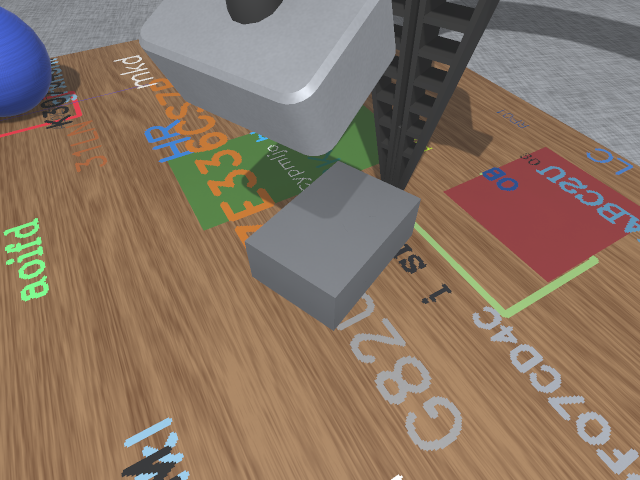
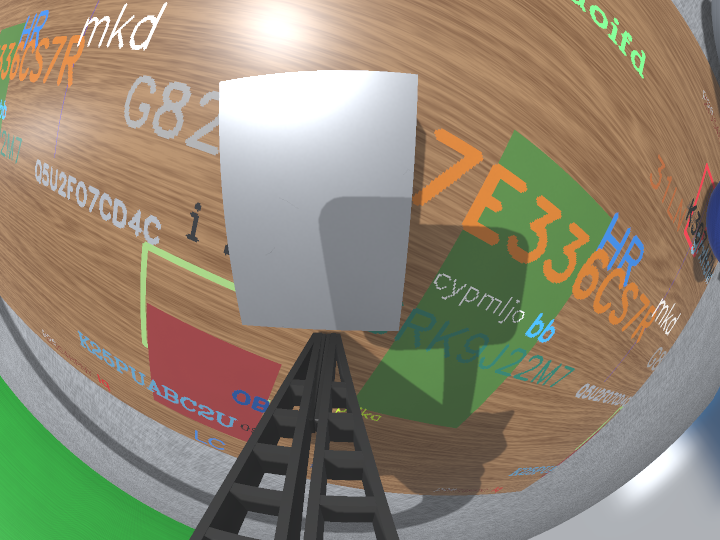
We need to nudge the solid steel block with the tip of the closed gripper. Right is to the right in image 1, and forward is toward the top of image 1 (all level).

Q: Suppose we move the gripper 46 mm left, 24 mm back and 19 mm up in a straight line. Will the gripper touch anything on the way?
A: Yes.
